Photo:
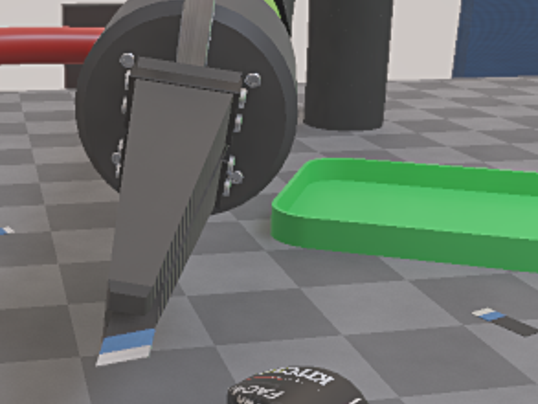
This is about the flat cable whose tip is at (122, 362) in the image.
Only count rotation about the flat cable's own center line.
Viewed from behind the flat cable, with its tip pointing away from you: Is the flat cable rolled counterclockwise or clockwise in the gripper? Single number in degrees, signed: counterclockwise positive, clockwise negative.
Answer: -24

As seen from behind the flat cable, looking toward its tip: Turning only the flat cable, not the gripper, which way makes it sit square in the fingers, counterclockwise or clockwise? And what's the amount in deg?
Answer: Counterclockwise, 24 degrees

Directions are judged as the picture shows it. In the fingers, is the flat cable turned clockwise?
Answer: No
